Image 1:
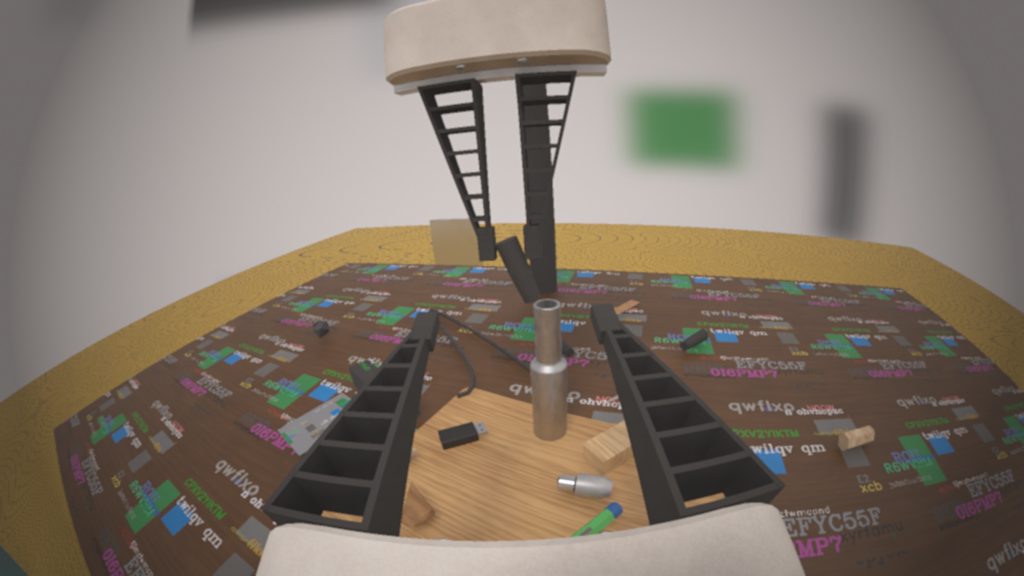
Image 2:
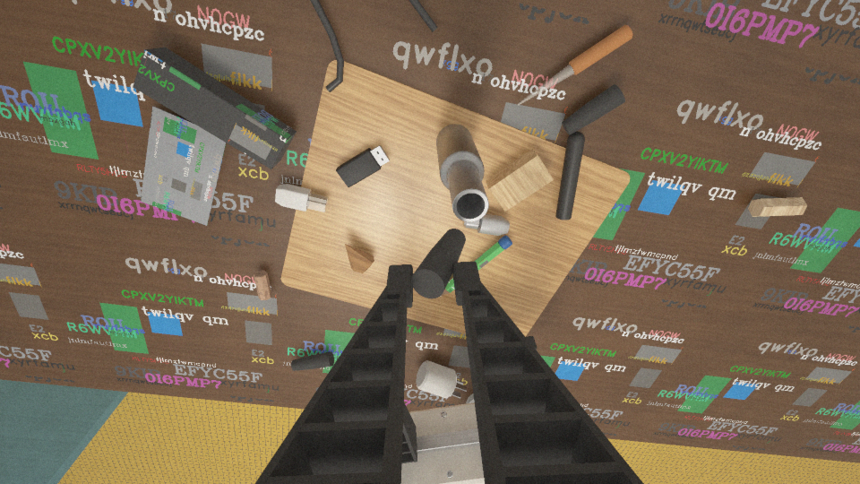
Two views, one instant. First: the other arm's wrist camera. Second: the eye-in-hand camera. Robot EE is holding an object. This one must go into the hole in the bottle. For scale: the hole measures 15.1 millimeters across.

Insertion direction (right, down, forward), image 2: [-0.02, -0.51, 0.86]
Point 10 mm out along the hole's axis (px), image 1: (546, 290)
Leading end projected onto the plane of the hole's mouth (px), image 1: (533, 312)
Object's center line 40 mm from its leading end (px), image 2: (429, 280)

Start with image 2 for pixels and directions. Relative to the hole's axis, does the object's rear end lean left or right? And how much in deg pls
Left, 20 degrees
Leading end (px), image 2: (455, 238)
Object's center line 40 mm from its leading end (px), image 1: (507, 244)
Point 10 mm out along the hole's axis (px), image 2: (472, 214)
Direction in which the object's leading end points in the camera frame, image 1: [0.41, 0.88, 0.26]

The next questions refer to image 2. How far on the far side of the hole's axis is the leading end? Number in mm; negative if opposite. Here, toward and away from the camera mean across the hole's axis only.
12

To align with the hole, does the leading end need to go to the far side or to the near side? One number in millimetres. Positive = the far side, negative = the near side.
-12

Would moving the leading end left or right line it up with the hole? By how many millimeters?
Right, 11 mm

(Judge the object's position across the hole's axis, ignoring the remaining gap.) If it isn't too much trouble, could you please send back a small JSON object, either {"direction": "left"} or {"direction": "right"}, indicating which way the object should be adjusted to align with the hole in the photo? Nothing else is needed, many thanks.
{"direction": "right"}
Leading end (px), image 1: (532, 299)
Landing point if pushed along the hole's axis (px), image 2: (453, 229)
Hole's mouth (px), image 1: (546, 304)
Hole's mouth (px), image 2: (470, 206)
